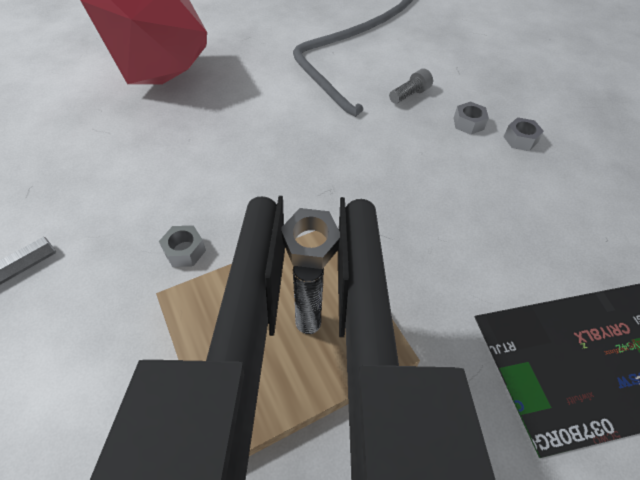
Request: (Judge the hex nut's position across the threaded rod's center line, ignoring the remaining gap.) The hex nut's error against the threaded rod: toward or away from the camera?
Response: Away
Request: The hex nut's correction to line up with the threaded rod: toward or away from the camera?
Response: Toward
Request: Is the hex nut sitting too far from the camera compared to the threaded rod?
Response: Yes
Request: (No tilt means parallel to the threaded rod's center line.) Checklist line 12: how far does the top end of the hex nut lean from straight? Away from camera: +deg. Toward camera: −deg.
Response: -8°
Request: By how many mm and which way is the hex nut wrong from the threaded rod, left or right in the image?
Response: 0.9 mm right
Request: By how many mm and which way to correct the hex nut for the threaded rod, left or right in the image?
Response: 0.9 mm left
